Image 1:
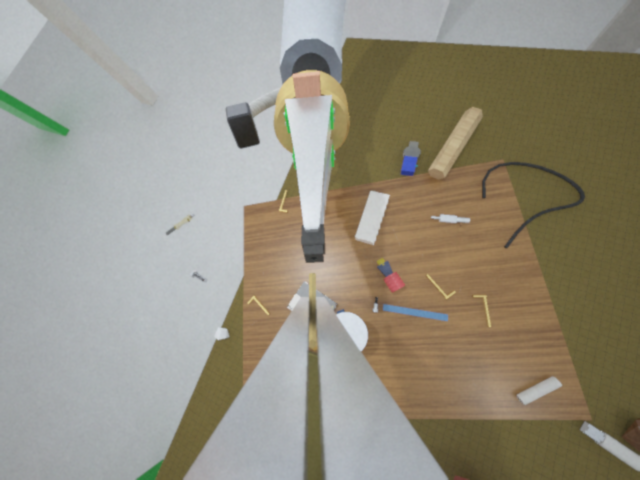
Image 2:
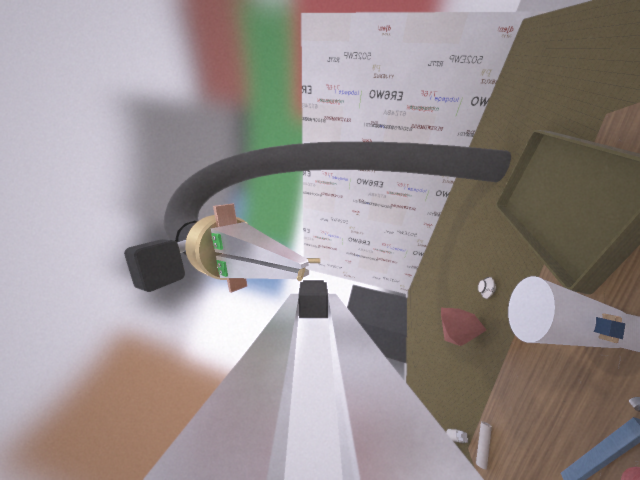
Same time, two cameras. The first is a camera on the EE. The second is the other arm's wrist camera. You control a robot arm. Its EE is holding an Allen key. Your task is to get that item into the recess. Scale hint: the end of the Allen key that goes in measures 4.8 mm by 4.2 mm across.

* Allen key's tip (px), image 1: [312, 273]
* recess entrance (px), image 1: [314, 258]
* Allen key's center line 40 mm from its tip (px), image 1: [312, 342]
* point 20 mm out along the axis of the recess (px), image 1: [314, 285]
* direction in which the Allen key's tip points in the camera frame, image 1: [0.00, -0.89, 0.46]
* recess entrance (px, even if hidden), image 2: [313, 288]
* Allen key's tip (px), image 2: [299, 278]
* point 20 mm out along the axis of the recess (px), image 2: [313, 277]
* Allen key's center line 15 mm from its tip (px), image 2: [301, 271]
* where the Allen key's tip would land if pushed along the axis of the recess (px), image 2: [298, 288]
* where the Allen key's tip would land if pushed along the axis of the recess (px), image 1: [312, 251]
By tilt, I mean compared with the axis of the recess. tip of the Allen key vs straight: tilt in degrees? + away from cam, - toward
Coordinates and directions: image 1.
-3.2°
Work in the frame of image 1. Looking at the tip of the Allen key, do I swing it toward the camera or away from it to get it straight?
Away
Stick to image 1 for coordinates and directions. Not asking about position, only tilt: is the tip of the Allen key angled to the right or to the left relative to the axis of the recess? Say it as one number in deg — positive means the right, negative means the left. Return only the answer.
0.4
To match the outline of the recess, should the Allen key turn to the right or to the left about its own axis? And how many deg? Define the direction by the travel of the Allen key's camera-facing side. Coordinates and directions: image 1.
Unclear from this view: probably between 23.0° left and 11.0° right. I'd look again from closer, or from another side.
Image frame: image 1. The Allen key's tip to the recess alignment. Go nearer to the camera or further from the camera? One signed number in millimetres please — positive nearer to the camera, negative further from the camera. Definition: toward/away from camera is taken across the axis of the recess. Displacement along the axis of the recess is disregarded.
-10.2
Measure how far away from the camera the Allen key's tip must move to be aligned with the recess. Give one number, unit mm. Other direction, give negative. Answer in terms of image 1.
10.2
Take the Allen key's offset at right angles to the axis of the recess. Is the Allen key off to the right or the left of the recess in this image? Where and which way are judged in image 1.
The left
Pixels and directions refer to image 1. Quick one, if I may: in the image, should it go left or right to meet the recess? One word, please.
right
